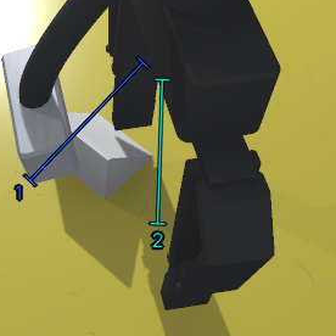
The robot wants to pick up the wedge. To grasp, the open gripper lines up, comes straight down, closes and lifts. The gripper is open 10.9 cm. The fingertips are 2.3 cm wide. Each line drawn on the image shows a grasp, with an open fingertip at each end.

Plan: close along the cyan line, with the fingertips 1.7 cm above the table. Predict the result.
The fingers miss it, and close on air.
